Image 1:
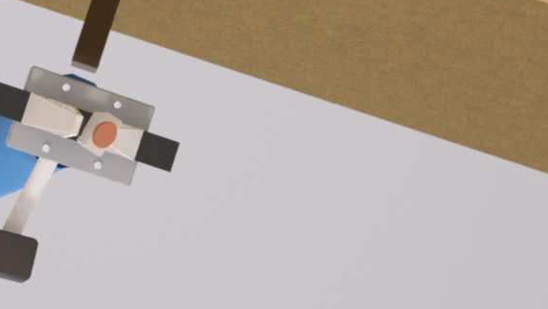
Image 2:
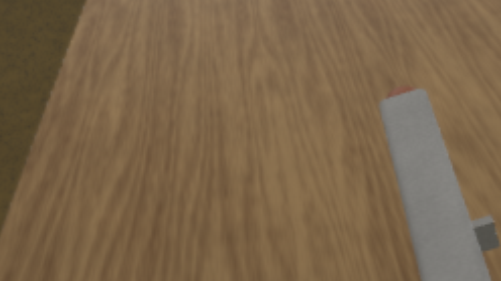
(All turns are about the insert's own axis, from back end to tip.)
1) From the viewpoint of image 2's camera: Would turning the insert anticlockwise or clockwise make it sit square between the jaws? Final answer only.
clockwise

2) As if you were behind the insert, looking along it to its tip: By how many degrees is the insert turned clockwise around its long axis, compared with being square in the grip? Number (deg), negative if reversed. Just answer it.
-14
